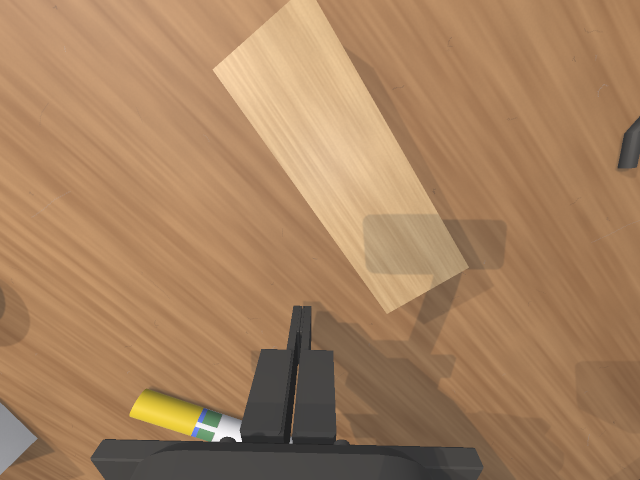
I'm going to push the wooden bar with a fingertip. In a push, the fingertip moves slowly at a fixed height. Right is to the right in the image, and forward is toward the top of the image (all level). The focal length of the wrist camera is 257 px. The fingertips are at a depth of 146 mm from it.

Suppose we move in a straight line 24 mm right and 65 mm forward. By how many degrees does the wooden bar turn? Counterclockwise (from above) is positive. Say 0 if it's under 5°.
12

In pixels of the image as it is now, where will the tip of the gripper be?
(349, 208)
